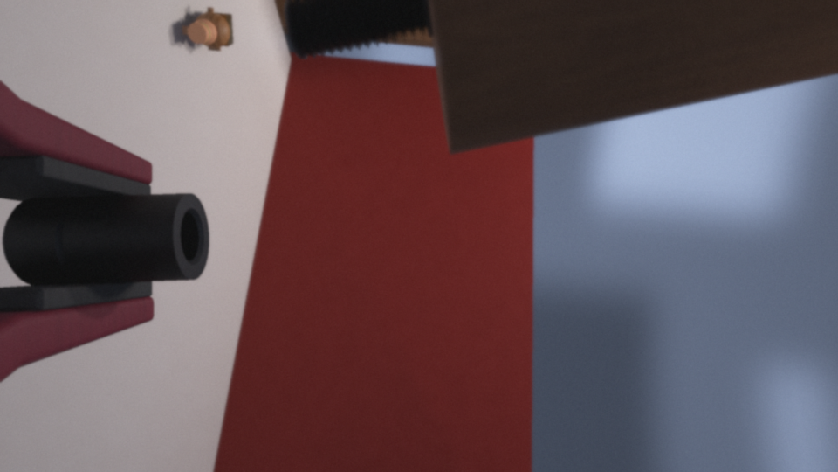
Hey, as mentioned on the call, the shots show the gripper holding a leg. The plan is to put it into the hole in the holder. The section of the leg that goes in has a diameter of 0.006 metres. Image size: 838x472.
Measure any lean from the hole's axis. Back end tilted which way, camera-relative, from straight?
Toward the camera.
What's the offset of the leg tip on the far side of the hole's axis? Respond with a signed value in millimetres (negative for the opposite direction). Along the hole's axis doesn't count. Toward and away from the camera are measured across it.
-21.4
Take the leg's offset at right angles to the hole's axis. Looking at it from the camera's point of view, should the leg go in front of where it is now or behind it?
behind
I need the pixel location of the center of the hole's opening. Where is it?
(192, 236)
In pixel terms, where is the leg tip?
(293, 30)
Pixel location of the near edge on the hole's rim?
(182, 240)
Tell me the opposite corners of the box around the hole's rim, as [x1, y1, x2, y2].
[182, 212, 202, 260]
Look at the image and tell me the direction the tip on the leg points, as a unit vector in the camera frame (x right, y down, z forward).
[-0.99, 0.14, 0.06]
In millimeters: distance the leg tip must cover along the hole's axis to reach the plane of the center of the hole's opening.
21.4 mm
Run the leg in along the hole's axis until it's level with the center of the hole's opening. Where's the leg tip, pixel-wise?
(82, 35)
